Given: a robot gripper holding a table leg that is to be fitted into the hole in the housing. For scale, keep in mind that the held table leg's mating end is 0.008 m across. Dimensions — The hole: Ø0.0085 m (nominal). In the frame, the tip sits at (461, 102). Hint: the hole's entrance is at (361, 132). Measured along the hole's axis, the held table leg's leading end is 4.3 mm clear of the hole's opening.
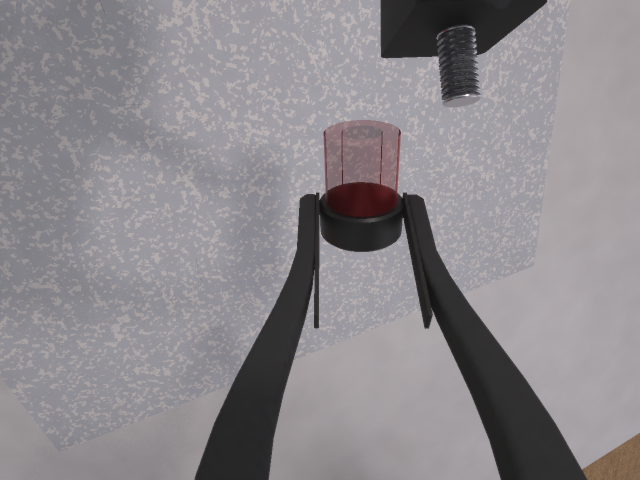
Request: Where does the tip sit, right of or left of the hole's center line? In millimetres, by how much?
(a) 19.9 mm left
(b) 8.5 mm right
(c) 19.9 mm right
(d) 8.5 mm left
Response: c
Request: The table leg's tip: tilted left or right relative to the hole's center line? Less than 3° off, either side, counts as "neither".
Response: right
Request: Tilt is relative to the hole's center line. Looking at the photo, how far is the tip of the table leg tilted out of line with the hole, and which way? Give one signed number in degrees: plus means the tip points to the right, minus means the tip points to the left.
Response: 8.9°
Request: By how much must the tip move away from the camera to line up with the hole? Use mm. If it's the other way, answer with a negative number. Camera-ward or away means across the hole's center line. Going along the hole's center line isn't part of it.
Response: -7.7
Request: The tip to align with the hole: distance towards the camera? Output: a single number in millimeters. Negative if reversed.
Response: 7.7
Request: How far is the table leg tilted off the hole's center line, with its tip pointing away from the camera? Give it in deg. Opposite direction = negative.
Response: -30.7
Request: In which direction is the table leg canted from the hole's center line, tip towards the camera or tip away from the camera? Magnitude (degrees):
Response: towards, 30.7°
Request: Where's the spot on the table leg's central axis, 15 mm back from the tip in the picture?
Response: (455, 30)
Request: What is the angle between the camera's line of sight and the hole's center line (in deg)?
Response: 70.6°
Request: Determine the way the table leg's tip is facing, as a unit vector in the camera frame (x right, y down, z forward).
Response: [0.09, 1.00, 0.01]
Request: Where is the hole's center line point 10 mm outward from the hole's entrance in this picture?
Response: (362, 82)
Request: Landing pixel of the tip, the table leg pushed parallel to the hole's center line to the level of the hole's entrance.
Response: (458, 122)
